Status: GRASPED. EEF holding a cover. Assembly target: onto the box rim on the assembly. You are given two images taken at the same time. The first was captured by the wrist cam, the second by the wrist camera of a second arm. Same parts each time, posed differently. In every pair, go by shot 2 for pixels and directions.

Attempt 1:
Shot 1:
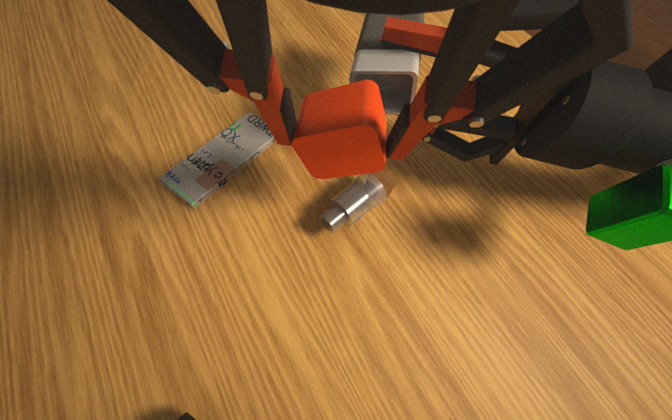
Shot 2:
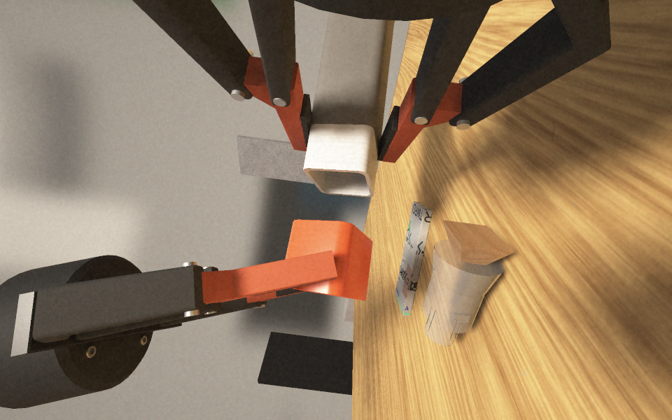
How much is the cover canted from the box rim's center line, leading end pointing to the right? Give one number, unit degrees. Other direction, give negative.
1.2
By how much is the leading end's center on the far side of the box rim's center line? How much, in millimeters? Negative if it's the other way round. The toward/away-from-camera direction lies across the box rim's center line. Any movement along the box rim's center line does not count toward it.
19.0
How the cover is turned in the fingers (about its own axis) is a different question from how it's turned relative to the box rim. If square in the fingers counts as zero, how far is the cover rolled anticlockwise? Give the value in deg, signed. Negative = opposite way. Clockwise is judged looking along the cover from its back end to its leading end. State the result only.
23.4
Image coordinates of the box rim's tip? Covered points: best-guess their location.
[341, 184]

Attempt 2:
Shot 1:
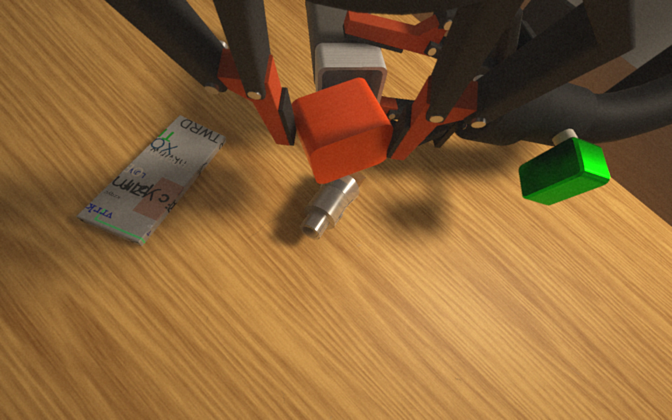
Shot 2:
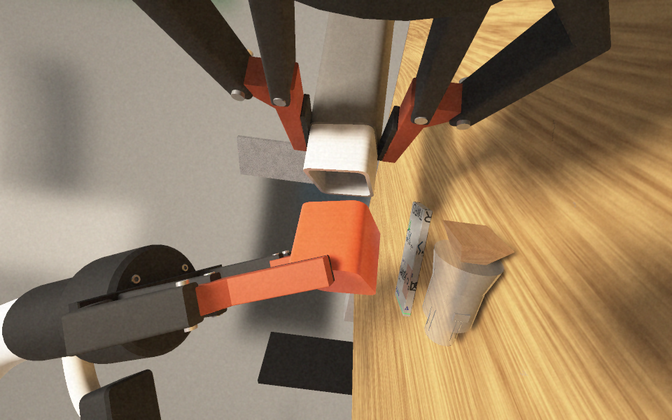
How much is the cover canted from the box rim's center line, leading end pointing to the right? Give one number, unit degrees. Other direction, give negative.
1.0
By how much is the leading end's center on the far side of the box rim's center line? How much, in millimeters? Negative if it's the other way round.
13.3
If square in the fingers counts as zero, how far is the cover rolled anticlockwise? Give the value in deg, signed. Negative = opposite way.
8.3
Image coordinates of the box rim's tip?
[341, 184]

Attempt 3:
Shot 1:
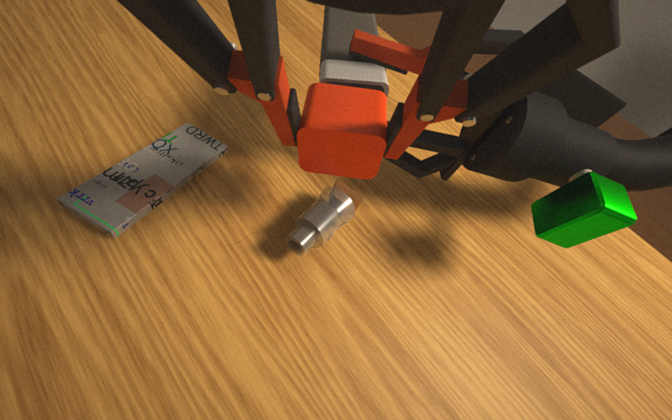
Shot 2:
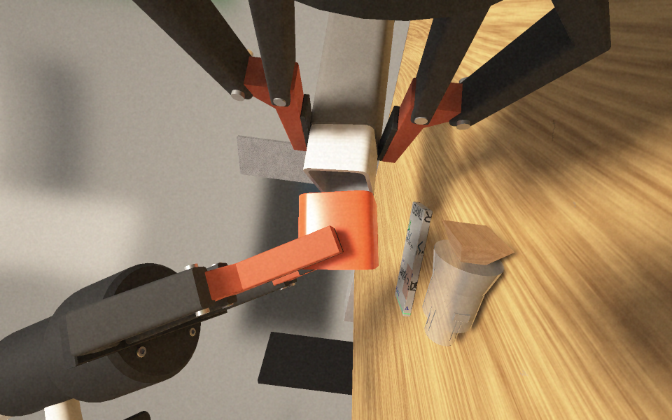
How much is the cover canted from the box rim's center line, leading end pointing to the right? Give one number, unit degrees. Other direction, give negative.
-8.3
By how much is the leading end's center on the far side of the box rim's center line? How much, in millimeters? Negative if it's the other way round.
3.9
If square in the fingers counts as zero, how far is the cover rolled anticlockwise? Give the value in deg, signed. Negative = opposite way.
0.0
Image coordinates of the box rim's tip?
[341, 184]

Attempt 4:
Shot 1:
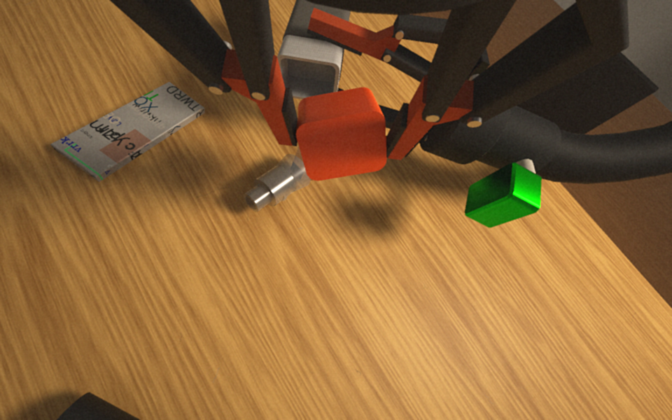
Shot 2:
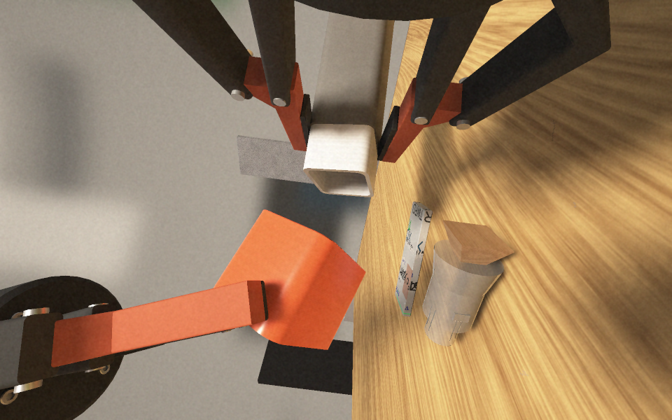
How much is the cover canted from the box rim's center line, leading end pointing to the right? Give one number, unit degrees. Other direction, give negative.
20.6
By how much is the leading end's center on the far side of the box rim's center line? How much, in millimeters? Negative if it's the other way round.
-22.1
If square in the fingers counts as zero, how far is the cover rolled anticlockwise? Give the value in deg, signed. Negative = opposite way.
14.5
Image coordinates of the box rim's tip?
[341, 184]

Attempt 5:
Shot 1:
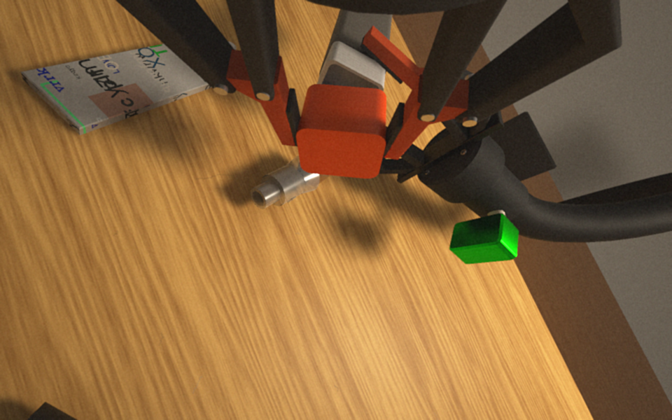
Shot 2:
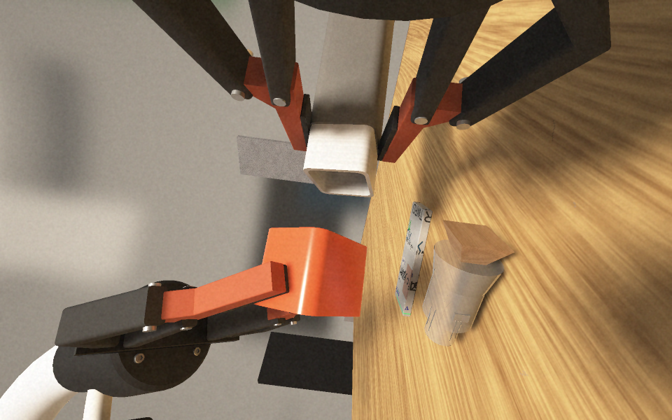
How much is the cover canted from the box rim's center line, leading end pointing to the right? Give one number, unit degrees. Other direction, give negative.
0.0
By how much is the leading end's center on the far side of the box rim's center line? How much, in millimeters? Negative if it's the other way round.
2.2
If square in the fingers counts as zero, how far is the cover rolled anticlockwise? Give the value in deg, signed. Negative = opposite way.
3.1
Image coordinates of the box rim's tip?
[341, 184]

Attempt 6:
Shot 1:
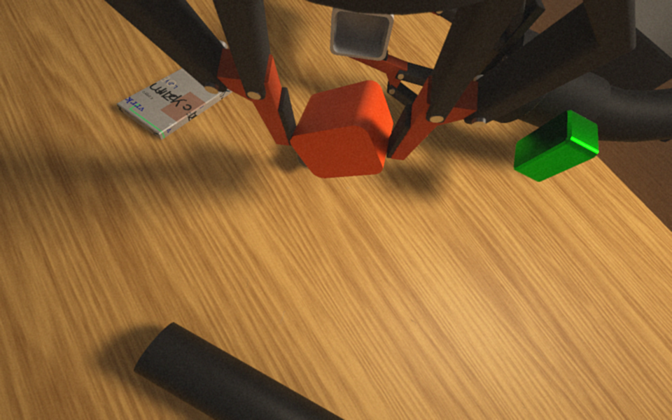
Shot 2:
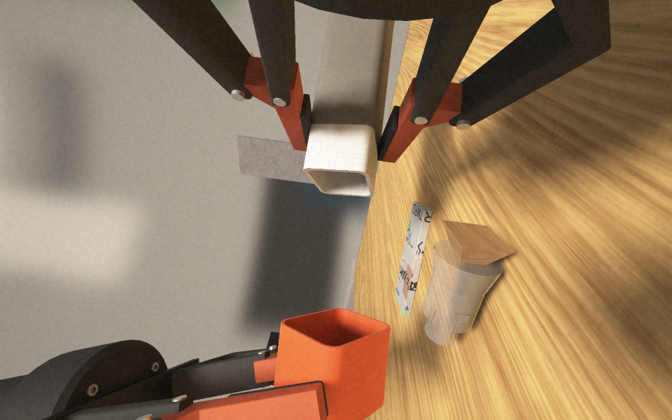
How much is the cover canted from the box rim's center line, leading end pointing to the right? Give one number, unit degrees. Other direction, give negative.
-1.8
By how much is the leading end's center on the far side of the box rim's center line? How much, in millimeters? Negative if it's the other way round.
-1.3
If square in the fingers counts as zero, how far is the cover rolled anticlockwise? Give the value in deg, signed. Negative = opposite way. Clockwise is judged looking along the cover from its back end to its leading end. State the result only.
29.4
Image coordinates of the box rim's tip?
[341, 184]
